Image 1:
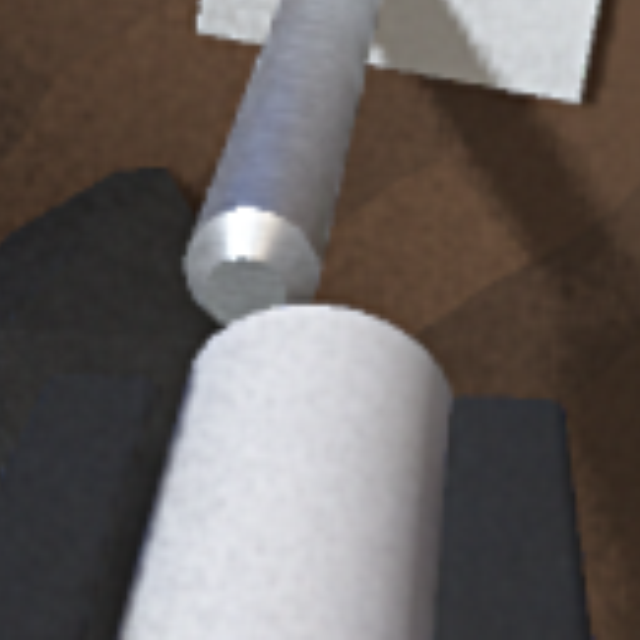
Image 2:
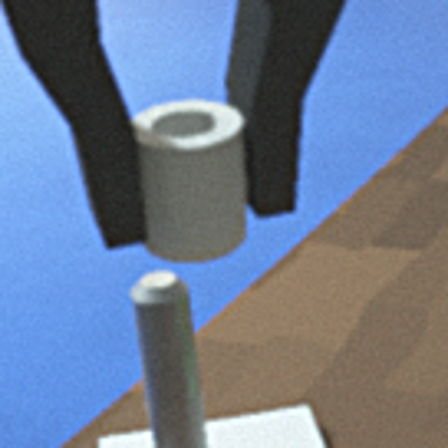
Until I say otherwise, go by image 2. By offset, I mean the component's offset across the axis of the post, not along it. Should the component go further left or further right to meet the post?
left

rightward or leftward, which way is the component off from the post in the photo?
rightward

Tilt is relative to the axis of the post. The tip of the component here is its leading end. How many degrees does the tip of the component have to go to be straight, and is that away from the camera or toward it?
8°, toward the camera

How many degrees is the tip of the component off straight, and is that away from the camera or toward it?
8°, away from the camera

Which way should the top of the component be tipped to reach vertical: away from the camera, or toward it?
away

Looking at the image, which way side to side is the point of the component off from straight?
Left
